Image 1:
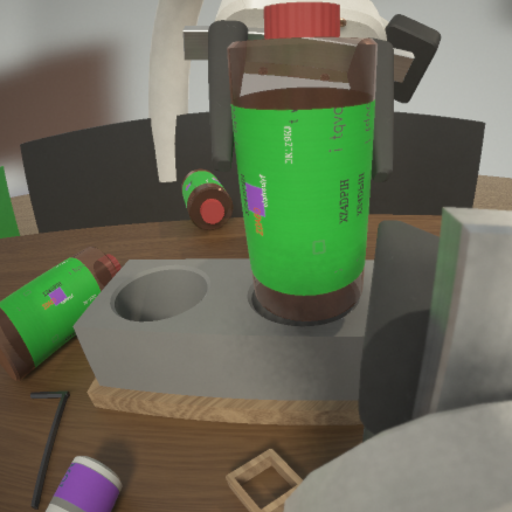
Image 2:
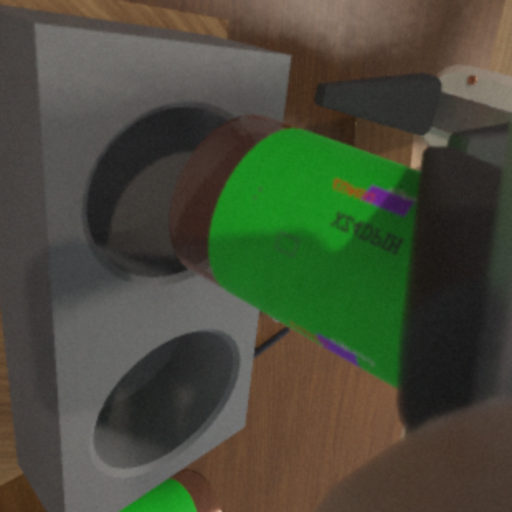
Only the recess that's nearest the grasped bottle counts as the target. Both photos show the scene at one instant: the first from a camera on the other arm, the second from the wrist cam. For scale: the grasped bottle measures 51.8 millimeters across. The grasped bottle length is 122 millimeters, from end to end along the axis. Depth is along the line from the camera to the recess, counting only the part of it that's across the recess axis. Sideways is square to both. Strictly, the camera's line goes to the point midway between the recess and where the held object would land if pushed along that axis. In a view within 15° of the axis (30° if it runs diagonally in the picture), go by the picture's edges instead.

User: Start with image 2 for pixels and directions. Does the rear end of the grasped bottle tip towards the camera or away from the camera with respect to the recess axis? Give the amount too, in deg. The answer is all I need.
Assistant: 8 deg away
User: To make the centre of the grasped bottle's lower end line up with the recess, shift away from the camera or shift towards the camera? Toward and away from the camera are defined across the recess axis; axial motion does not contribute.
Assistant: towards
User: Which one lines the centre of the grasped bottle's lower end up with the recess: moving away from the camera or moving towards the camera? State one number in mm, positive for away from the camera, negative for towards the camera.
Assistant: -7.3
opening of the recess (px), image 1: (303, 291)
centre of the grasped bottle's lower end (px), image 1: (308, 286)
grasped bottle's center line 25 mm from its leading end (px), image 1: (307, 241)
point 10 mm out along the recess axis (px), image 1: (303, 275)
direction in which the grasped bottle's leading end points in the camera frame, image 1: [-0.01, 0.78, 0.62]
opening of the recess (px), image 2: (185, 198)
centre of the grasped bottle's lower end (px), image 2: (235, 195)
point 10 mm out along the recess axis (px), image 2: (205, 209)
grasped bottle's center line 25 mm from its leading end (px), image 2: (299, 224)
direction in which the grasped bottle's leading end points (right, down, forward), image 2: [-0.85, -0.35, 0.39]
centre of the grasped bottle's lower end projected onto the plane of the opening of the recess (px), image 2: (215, 184)
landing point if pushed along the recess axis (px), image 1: (308, 303)
